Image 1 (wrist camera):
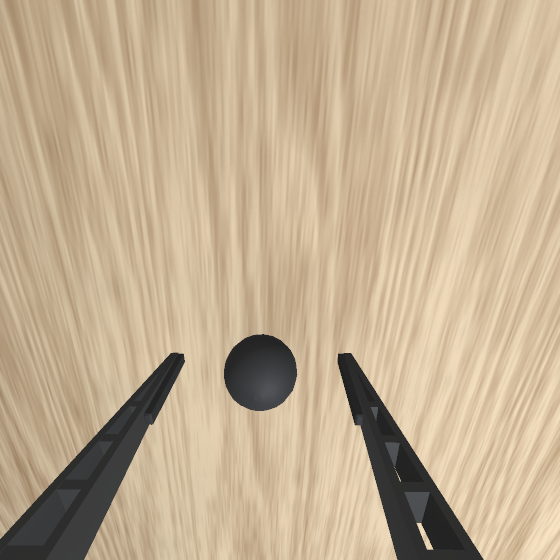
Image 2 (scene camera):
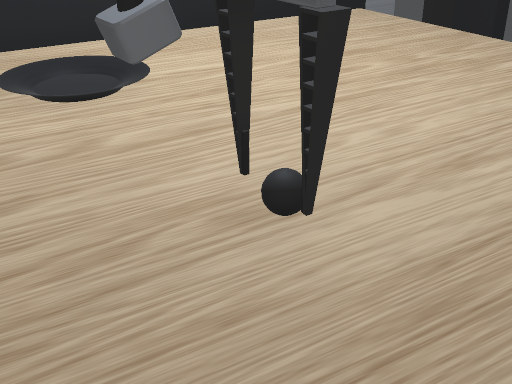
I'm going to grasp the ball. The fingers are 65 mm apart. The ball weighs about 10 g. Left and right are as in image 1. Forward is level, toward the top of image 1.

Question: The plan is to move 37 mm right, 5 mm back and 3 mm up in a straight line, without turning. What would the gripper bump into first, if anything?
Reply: The ball
